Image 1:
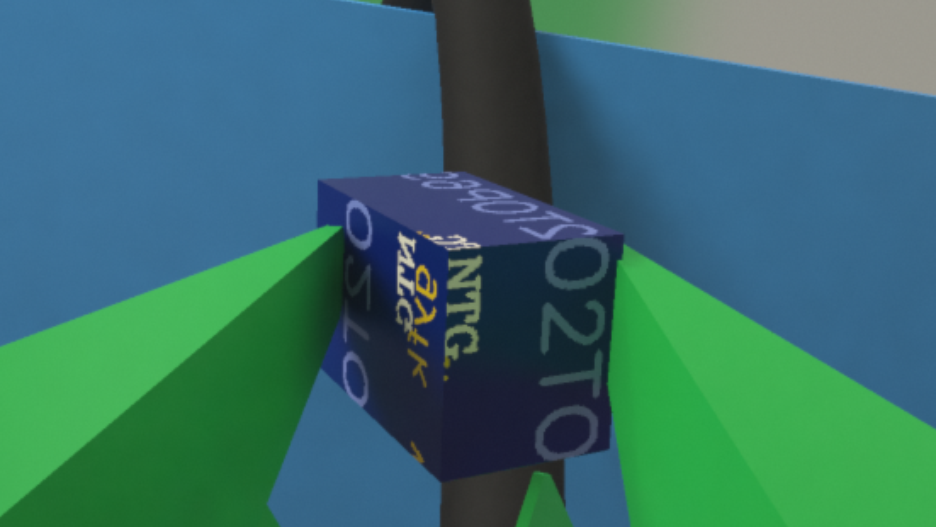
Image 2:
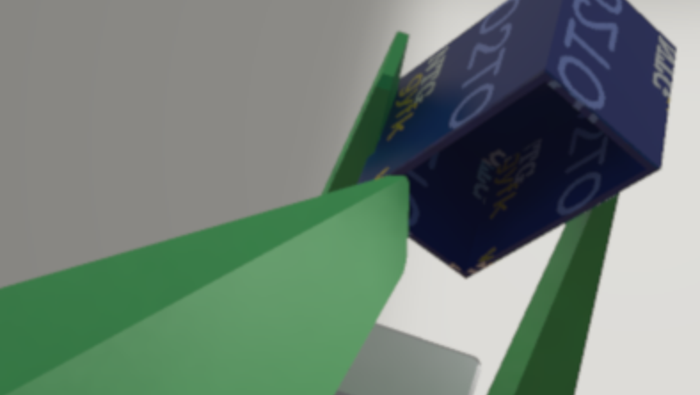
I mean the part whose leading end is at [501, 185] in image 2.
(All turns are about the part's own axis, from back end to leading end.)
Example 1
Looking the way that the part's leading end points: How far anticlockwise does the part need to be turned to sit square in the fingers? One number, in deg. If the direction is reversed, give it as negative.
-30
